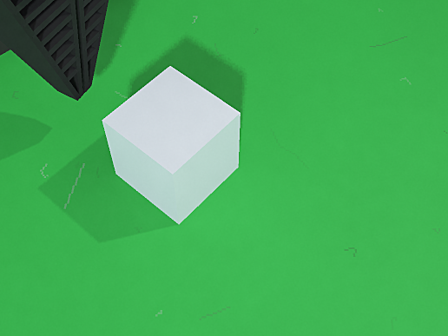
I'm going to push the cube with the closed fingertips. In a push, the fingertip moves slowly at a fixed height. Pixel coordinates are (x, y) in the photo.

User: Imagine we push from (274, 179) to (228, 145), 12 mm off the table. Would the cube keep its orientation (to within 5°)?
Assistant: No
